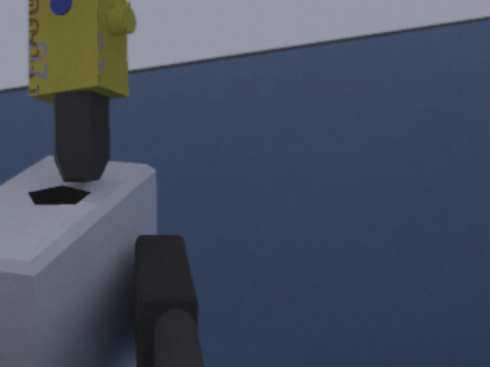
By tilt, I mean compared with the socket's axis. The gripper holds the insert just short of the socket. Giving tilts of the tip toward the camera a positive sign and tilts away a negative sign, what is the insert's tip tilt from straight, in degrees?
+25°
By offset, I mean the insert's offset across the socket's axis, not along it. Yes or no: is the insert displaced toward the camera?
No
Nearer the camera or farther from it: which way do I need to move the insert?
Nearer the camera.
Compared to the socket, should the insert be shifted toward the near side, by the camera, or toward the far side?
Toward the near side, 2.8 mm.
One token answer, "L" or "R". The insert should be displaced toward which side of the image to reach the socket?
L
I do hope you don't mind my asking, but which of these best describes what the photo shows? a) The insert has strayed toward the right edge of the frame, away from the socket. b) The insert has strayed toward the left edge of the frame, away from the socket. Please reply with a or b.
a
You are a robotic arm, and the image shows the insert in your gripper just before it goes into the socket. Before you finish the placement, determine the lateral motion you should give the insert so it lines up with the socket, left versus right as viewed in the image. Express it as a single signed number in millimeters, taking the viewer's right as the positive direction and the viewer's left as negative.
-3.1 mm
